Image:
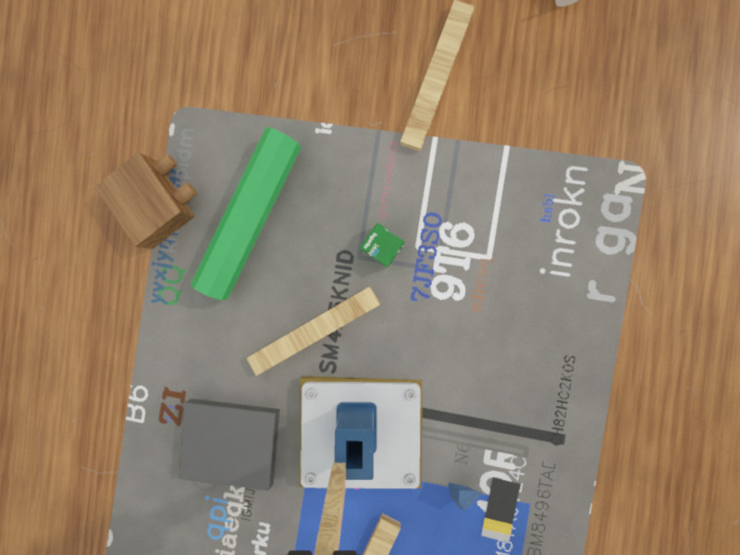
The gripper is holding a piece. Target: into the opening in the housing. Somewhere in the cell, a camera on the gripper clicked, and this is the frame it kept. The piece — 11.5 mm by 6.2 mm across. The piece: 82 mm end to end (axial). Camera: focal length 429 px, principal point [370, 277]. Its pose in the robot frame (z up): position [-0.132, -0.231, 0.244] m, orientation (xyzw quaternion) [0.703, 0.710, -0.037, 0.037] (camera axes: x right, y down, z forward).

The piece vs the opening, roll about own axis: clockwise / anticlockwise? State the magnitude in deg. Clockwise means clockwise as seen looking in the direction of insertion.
1° anticlockwise
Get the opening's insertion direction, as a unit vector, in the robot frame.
[0.00, -0.10, -0.99]
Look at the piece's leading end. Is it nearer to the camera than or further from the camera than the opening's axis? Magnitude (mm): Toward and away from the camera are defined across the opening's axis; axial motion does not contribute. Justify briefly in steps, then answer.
Tip at [339, 475], opening at [354, 455]
Gap along the axis ≈ 0.1 mm
Pushed straight in, it lands at [339, 475]
Its miss has a component of 21.9 px further from the camera
Scale that way ≈ 2.14 px/mm
Offset = 21.9 / 2.14 = 10.2 mm
Final answer: 10.2 mm further
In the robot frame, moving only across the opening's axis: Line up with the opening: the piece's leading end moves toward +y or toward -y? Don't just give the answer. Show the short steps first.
Move to the right ≈ 5.8 mm, along [0.11, 0.99, -0.10]
Move further from the camera ≈ -10.2 mm, along [0.99, -0.11, 0.01]
y: 5.8 × 0.99 + -10.2 × -0.11 = 6.9 mm
Final answer: +y
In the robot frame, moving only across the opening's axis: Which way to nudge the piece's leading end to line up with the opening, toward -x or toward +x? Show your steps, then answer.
Move to the right ≈ 5.8 mm, along [0.11, 0.99, -0.10]
Move further from the camera ≈ -10.2 mm, along [0.99, -0.11, 0.01]
x: 5.8 × 0.11 + -10.2 × 0.99 = -9.5 mm
Final answer: -x
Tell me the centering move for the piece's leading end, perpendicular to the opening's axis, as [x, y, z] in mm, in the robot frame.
[-9.5, 6.9, -0.7]
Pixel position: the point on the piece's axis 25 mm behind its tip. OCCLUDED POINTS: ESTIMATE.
[334, 503]
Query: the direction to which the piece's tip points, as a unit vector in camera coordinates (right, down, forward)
[0.00, 0.00, 1.00]
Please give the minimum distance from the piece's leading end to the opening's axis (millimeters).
11.7
